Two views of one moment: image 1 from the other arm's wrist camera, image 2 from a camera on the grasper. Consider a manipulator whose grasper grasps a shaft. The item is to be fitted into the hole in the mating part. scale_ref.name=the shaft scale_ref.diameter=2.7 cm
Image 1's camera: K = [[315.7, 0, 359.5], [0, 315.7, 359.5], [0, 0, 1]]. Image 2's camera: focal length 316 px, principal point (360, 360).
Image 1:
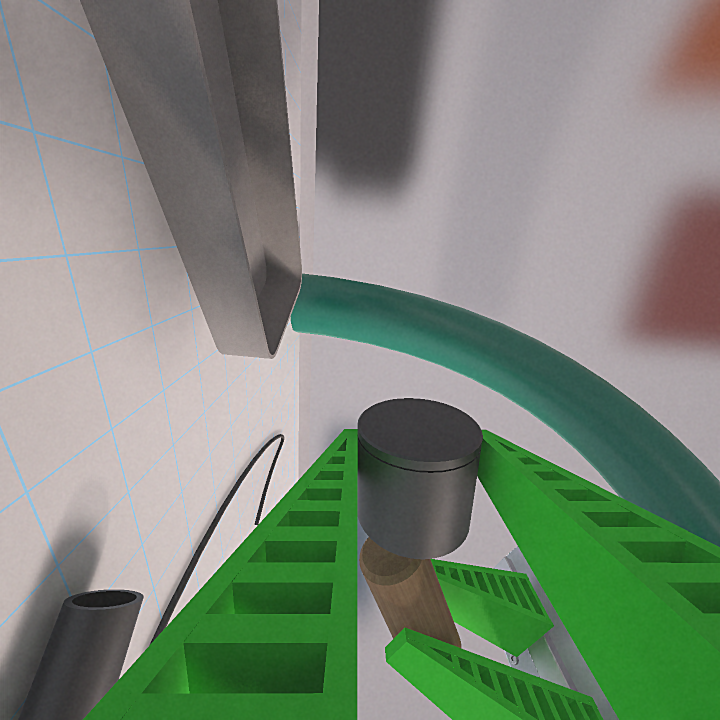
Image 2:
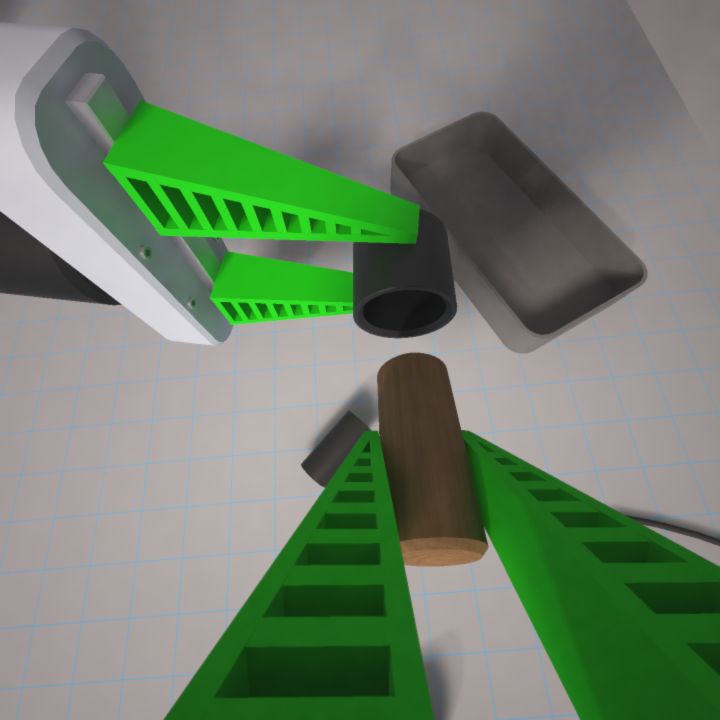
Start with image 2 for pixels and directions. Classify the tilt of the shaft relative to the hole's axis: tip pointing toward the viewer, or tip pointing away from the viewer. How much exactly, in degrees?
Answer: 20 deg away
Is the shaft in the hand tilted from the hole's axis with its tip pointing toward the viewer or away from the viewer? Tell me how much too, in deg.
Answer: 20 deg away
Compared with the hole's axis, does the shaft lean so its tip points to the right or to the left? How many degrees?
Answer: 3 deg left
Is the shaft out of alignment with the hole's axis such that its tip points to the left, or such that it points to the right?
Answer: Left
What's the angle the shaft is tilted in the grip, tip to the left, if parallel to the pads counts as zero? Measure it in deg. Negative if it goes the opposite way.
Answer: -1
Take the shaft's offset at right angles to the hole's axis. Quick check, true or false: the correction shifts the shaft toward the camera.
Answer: True
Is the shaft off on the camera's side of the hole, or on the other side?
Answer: the other side
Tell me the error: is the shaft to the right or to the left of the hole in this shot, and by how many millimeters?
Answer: To the right, 1 millimeter
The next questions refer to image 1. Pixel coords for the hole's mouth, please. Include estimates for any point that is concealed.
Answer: (411, 510)
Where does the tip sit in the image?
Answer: (389, 547)
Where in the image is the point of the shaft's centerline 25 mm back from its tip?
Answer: (408, 591)
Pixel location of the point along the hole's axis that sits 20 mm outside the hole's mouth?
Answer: (408, 551)
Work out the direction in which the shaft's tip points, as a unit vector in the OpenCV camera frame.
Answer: [-0.33, -0.90, -0.28]
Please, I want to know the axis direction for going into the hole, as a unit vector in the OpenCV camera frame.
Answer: [0.01, -0.95, -0.31]
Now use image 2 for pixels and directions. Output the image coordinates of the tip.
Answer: (411, 372)
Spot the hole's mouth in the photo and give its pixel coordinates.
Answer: (404, 316)
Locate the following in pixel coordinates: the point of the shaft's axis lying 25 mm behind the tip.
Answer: (418, 429)
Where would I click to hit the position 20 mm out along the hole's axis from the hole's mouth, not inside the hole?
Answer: (407, 363)
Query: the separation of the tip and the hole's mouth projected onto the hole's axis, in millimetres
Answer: 21
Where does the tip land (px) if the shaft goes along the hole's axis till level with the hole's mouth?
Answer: (408, 325)
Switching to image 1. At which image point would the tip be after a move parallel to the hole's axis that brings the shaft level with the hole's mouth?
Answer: (391, 504)
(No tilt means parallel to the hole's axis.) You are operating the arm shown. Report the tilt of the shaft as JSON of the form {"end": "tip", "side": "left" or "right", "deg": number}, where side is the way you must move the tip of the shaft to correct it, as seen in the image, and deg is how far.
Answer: {"end": "tip", "side": "right", "deg": 20}
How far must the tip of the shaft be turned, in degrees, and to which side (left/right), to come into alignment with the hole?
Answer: 20 degrees, right
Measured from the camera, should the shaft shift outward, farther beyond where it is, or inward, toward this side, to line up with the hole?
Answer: Inward
